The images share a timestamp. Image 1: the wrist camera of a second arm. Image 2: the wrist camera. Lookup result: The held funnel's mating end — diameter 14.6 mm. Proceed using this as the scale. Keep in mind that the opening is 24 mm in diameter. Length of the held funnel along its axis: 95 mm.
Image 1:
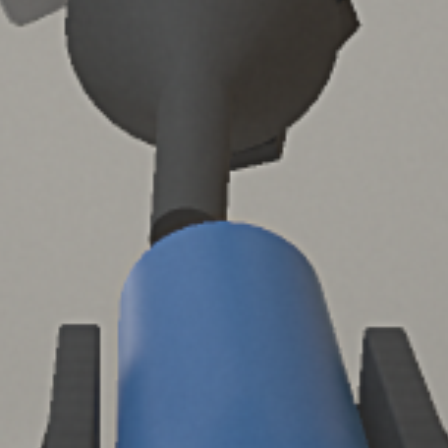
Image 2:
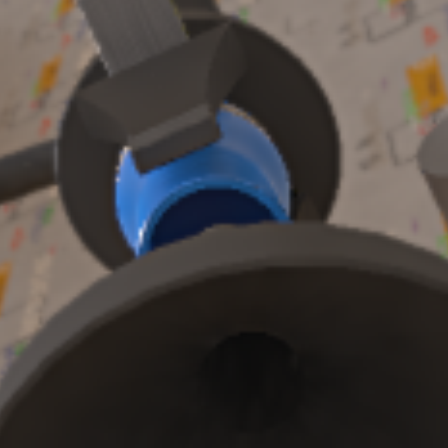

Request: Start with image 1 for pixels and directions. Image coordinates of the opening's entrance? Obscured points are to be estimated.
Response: (221, 310)
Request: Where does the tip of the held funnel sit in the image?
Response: (187, 241)
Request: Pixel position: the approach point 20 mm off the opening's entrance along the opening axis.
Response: (211, 232)
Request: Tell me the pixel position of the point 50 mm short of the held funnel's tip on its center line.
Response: (196, 99)
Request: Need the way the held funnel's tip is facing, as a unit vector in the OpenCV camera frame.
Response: [-0.09, 0.33, -0.94]
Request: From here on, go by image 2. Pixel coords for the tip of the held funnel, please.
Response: (225, 260)
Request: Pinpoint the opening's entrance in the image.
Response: (217, 256)
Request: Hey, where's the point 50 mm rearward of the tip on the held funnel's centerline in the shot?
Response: (253, 391)
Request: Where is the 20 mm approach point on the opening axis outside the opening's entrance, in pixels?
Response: (225, 285)
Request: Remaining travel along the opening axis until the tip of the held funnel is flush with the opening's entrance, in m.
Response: 0.0202 m
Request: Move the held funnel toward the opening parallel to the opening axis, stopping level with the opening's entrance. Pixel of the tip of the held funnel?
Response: (218, 233)
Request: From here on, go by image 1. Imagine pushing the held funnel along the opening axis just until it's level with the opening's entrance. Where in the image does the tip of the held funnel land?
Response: (194, 320)
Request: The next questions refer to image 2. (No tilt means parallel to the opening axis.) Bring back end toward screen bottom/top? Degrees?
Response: Toward screen top, 5°
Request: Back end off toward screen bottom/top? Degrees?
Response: Toward screen bottom, 5°
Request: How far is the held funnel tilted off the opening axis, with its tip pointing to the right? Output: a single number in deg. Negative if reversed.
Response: 0
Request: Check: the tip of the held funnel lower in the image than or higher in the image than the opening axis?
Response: Higher
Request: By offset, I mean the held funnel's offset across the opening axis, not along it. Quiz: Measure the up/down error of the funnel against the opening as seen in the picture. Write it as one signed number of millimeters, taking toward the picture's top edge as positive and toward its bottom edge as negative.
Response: +4.0 mm
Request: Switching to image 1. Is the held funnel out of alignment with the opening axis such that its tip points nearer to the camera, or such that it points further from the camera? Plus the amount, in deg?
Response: Further, 1 deg
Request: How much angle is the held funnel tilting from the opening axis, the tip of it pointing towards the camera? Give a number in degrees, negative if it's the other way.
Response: -1
